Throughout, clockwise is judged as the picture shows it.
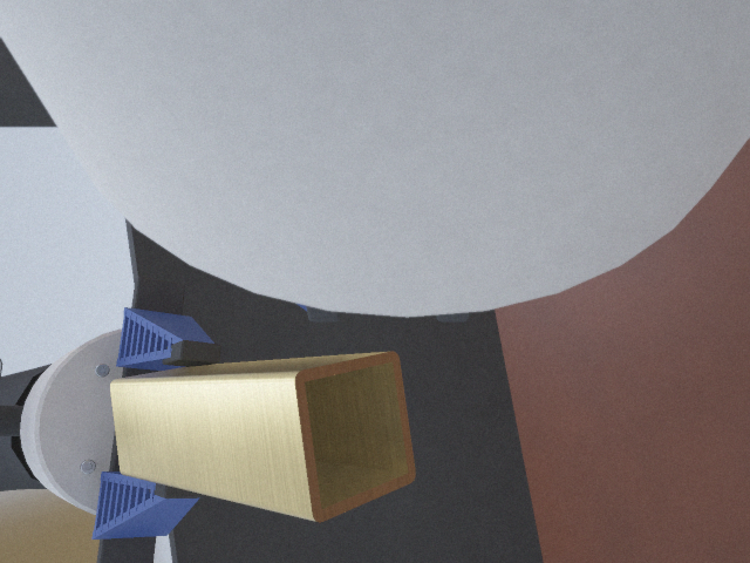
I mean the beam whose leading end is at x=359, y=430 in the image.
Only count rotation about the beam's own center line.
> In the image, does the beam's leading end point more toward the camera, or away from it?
Toward
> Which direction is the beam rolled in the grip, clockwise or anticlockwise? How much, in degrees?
Anticlockwise, 15 degrees
